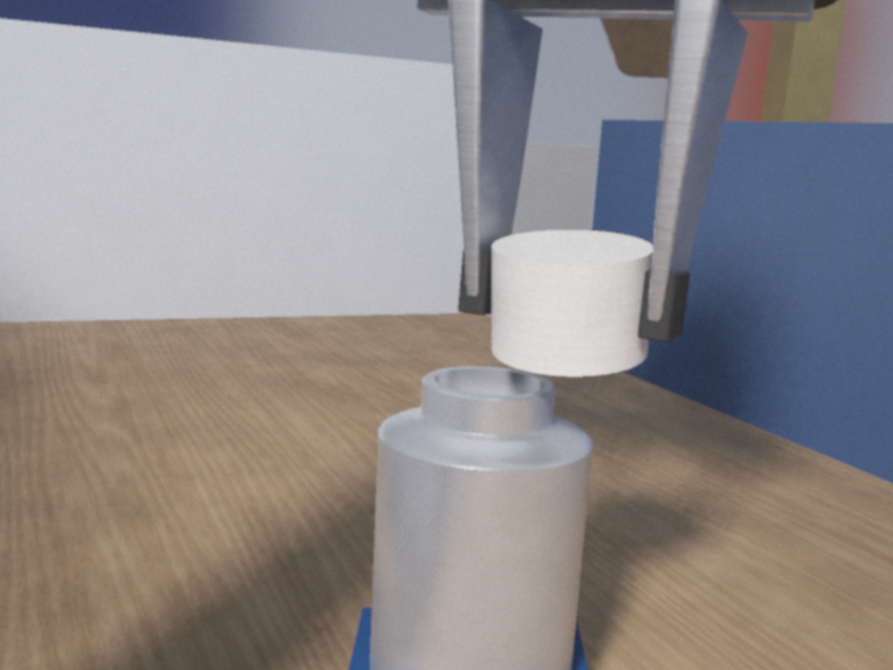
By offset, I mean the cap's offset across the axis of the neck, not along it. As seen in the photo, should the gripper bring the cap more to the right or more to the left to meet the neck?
It should bring it more to the left.
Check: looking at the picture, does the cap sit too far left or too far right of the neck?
Too far right
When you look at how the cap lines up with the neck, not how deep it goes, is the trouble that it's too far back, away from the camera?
No
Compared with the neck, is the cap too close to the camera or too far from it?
Too close
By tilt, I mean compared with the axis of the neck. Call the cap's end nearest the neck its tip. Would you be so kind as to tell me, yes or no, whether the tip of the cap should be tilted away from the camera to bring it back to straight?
No
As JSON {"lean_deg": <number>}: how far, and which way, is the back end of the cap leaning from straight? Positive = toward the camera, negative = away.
{"lean_deg": 6.7}
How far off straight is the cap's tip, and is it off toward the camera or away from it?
6.7°, away from the camera
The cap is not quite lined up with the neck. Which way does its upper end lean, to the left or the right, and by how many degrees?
To the left, 3.4°
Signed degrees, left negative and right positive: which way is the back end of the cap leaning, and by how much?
-3.4°
